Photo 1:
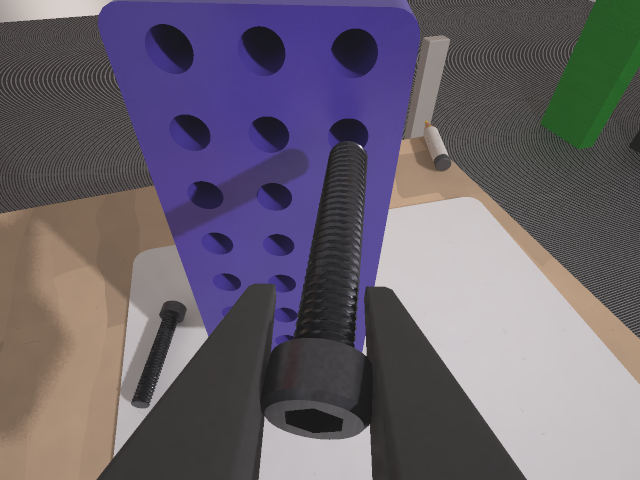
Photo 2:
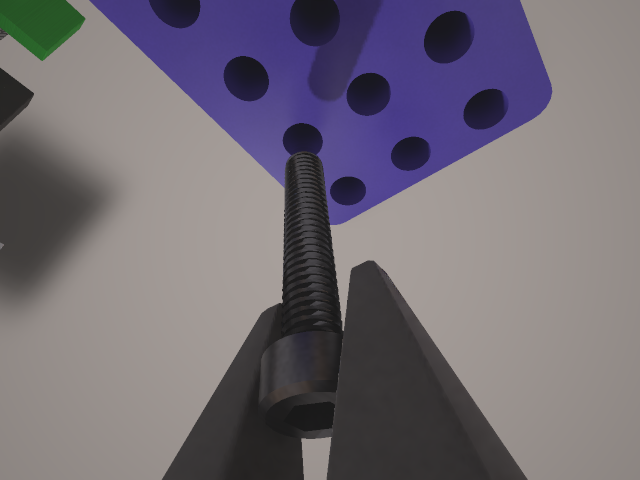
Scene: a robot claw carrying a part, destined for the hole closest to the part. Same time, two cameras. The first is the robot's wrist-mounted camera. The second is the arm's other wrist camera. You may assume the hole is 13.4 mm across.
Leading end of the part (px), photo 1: (348,157)
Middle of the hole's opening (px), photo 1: (347,137)
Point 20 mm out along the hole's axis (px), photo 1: (350,172)
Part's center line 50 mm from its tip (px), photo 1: (331,287)
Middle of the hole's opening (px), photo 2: (302,141)
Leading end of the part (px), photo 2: (304,167)
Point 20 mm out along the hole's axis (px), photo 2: (299,176)
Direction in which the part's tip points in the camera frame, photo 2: [-0.06, -0.65, 0.75]
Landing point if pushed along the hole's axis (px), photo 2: (306,143)
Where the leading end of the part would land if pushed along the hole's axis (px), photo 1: (346,133)
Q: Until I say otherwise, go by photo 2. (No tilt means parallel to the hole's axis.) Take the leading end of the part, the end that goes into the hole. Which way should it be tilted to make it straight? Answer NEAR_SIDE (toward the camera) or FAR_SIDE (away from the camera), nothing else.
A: NEAR_SIDE
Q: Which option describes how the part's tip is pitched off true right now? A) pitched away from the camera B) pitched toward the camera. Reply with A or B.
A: A
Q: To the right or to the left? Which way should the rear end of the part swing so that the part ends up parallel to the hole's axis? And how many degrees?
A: Left, 4 deg
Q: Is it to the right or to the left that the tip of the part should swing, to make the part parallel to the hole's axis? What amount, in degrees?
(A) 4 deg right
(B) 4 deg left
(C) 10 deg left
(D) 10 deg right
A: A
